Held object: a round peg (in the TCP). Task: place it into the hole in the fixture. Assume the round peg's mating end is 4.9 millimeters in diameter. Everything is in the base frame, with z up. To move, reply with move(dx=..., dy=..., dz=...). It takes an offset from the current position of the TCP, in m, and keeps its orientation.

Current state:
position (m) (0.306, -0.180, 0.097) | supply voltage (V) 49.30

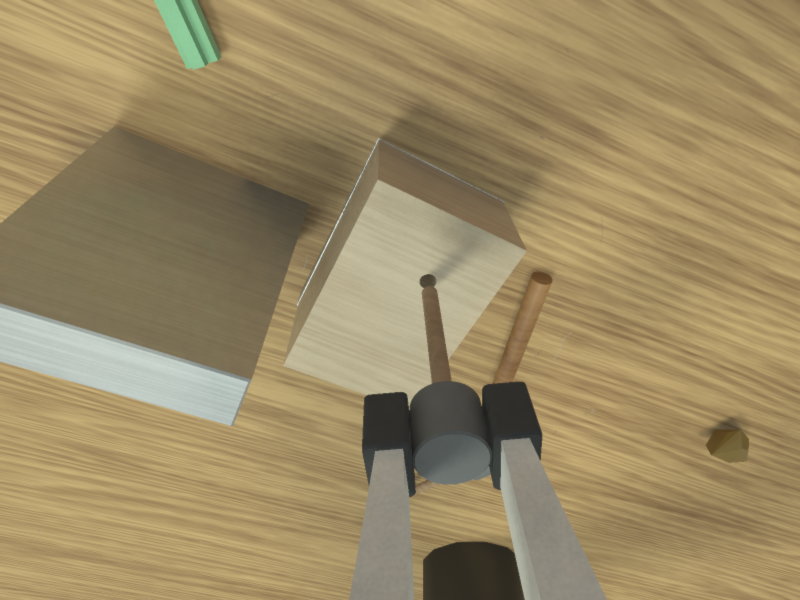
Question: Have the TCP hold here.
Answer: move(dx=0.000, dy=0.000, dz=0.000)
